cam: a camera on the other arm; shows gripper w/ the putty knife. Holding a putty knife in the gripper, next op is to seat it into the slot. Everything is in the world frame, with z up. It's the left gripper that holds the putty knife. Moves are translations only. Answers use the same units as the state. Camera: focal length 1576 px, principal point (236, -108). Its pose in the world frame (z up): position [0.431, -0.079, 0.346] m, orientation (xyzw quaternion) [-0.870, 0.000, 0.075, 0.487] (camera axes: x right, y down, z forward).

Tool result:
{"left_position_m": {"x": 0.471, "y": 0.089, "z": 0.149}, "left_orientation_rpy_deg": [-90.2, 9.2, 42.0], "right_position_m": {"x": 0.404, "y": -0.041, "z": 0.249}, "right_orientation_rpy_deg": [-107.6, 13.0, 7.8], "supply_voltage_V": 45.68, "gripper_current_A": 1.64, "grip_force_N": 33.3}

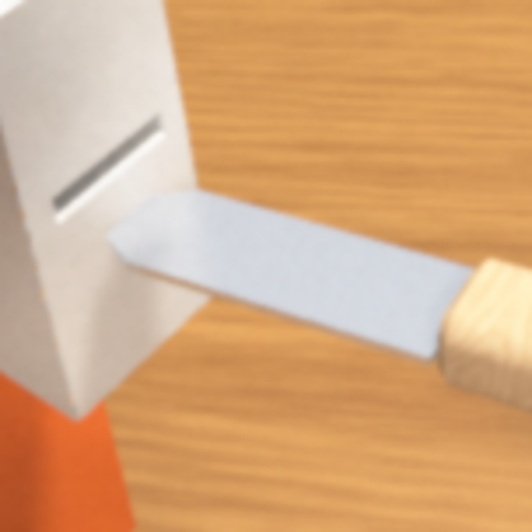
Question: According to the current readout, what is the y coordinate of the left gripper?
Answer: 0.089

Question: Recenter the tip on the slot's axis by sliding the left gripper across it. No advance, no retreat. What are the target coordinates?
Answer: {"x": 0.471, "y": 0.089, "z": 0.161}

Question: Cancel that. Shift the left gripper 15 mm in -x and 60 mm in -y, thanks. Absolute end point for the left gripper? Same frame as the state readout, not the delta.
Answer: {"x": 0.456, "y": 0.029, "z": 0.149}
